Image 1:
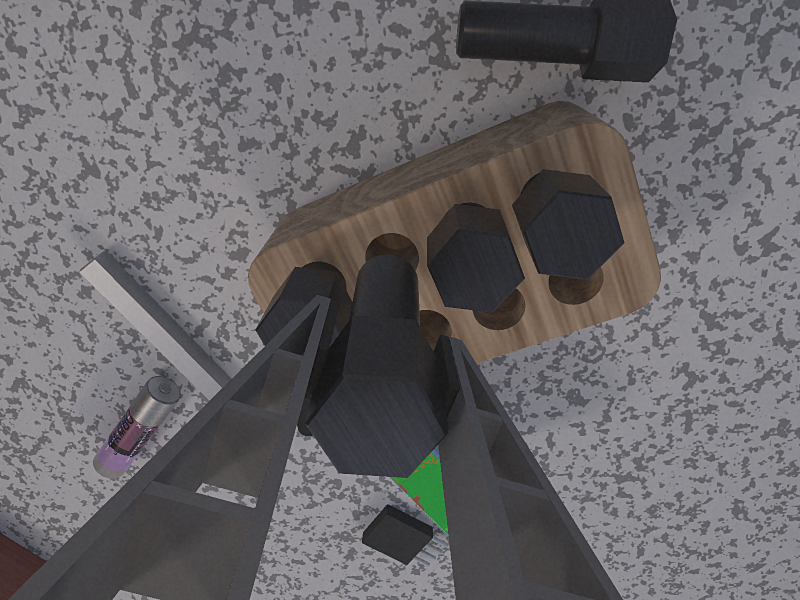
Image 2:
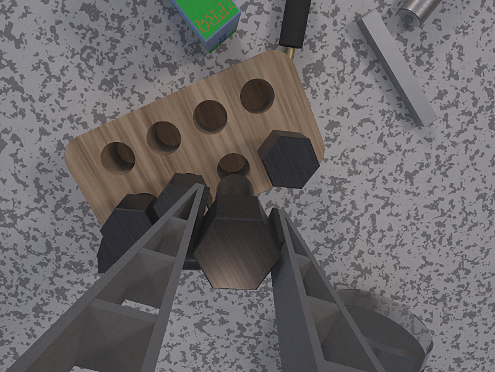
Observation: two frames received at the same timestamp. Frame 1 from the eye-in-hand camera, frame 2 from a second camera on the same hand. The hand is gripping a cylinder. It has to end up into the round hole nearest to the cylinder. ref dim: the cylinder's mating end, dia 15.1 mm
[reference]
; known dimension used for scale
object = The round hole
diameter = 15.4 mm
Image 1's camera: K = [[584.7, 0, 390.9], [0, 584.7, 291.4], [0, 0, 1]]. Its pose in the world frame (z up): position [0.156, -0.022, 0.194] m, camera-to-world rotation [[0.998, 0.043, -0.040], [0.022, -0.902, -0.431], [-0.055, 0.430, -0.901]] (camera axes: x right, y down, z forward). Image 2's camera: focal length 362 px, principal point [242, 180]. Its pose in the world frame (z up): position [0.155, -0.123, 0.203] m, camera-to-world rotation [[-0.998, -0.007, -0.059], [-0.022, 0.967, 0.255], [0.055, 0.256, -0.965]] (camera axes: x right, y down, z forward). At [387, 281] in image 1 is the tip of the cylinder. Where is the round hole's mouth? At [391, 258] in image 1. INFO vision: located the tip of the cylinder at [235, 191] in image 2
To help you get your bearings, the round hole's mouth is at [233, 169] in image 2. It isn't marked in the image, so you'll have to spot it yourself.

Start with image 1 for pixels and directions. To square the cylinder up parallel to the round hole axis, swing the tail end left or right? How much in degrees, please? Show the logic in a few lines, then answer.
Tip at [387, 281]
50 mm back along its center line: [378, 403]
If it were straight, that would be at [369, 403]
The difference has a component of 8.7 px right
At about 5.92 px/mm, that's 8.7 / 5.92 = 1.5 mm
Its tail end leans asin(1.5 / 50) = 2° that way, so its tip points left
Answer: Left, 2°

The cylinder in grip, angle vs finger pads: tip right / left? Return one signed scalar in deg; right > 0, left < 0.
0

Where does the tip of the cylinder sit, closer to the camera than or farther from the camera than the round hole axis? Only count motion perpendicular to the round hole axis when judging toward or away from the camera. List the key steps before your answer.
Image 1: tip at [387, 281], round hole at [391, 258]
Image 2: tip at [235, 191], round hole at [233, 169]
Let g be the gap along the axis, d the offset away from image 1's camera, and s the offset to the right in image 1
s ≈ -0.3 mm
In image 1 it looks 5.7 mm out along the axis: 0.38 g + 0.92 d = 5.7
In image 2 it looks 8.9 mm out along the axis: 0.23 g - 0.94 d - 0.26 s = 8.9
Solving: g = 23.7 mm, d = -3.6 mm
Answer: Closer
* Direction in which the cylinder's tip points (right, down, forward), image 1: [0.03, -0.43, 0.90]
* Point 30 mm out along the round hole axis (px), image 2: [236, 187]
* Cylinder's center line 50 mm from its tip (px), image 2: [236, 243]
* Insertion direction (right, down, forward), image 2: [-0.06, -0.26, 0.97]
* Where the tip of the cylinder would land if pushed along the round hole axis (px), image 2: [233, 177]
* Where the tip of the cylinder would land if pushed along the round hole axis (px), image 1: [392, 246]
